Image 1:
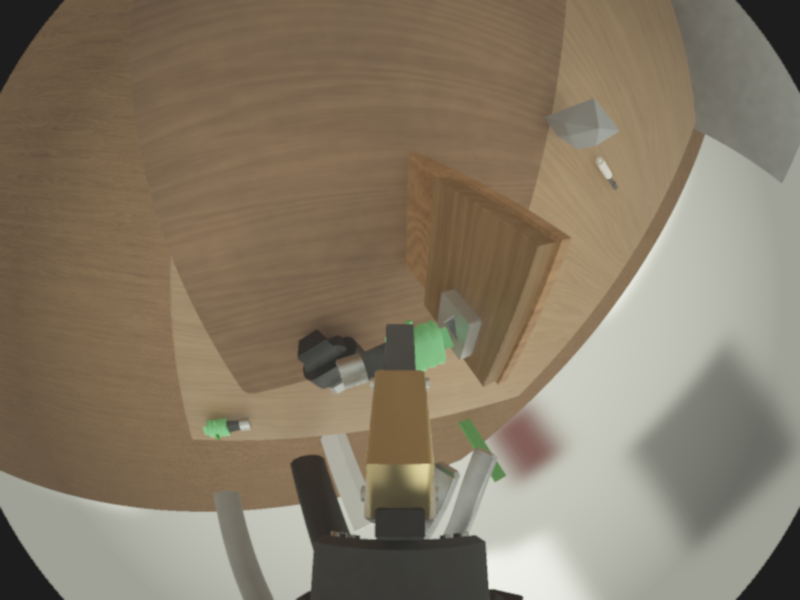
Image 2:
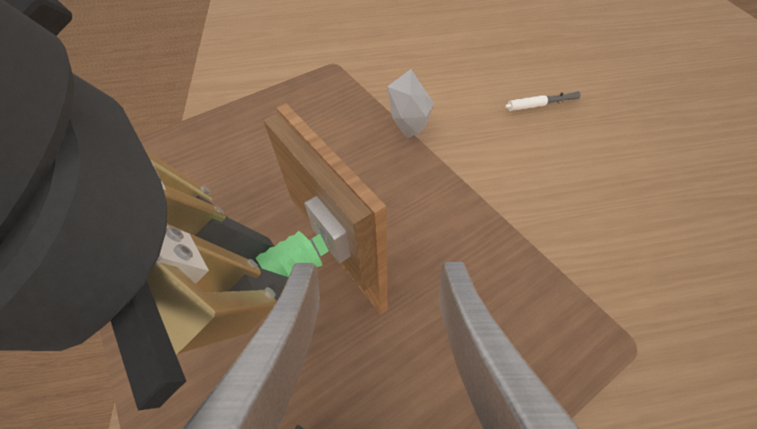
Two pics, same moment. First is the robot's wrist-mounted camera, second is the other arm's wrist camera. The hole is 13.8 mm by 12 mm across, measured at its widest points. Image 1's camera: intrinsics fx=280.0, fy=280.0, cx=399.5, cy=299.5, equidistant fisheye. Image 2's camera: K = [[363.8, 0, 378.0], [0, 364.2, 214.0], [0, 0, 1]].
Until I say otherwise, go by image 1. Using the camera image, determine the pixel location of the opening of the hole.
(451, 326)
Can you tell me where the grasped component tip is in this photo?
(447, 337)
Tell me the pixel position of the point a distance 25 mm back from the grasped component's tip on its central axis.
(406, 353)
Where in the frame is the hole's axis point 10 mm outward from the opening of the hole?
(435, 332)
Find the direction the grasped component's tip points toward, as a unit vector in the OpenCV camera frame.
[0.91, -0.27, 0.31]
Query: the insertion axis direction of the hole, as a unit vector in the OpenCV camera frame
[0.91, -0.27, 0.31]
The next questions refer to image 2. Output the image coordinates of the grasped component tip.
(322, 240)
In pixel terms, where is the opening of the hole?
(322, 233)
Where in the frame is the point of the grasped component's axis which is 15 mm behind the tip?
(297, 256)
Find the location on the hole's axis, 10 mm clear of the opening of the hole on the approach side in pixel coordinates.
(306, 243)
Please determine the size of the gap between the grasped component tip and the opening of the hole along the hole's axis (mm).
3
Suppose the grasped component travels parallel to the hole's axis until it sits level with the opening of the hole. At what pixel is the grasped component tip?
(326, 237)
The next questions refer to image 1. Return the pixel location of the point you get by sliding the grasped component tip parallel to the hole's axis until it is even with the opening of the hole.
(452, 336)
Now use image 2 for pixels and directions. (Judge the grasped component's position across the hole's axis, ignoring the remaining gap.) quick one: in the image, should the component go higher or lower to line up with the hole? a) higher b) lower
a
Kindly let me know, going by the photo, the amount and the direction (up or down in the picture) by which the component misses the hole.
Down, 3 mm
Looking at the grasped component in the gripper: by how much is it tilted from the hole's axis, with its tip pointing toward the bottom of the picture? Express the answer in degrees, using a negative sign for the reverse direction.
0
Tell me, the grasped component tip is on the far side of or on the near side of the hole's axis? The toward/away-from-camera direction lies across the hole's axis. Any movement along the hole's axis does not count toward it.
near side
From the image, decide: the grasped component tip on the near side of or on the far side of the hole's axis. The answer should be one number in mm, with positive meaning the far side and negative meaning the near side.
-5
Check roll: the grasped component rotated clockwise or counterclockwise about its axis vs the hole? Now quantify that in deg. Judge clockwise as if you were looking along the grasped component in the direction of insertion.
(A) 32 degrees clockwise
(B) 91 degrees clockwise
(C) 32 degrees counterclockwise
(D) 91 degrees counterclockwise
C
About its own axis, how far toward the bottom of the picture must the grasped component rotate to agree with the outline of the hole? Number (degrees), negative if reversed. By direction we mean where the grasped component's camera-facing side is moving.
+32
